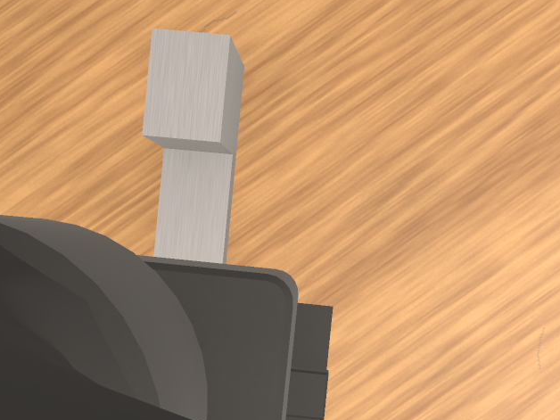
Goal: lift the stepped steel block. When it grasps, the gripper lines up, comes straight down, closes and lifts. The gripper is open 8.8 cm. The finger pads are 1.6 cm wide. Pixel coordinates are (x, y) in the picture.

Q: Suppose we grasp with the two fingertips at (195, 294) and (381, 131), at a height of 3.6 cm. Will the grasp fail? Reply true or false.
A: true
